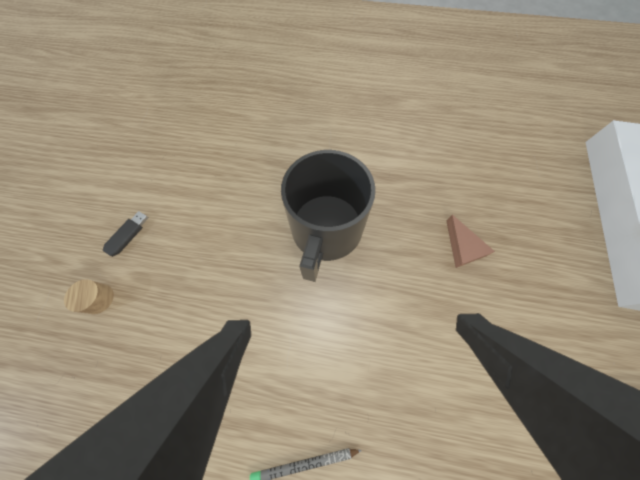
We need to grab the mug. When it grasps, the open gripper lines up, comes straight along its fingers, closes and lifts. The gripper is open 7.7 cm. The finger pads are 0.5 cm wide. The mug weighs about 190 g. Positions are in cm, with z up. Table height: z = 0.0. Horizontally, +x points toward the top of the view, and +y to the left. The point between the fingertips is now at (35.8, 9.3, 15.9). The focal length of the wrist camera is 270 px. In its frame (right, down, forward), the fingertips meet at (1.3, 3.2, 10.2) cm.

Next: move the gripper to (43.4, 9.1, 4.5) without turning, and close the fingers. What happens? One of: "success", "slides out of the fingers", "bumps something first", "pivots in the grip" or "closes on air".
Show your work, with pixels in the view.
Open fingertips: (293, 246) and (381, 243)
Their height above the table: 4.5 cm
Way in: clear.
The fingers overlap it by 2.6 cm from their tips.
Width at the pads: 1.9 cm
Once gripped, the pads press on it head-on.
Weight: about 190 g
Center of mass: (325, 218)
The pads can hold that.
Answer: success

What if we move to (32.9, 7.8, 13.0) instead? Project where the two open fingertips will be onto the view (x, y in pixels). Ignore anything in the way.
(296, 403) and (472, 399)

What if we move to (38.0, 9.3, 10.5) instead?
(277, 295) and (407, 291)
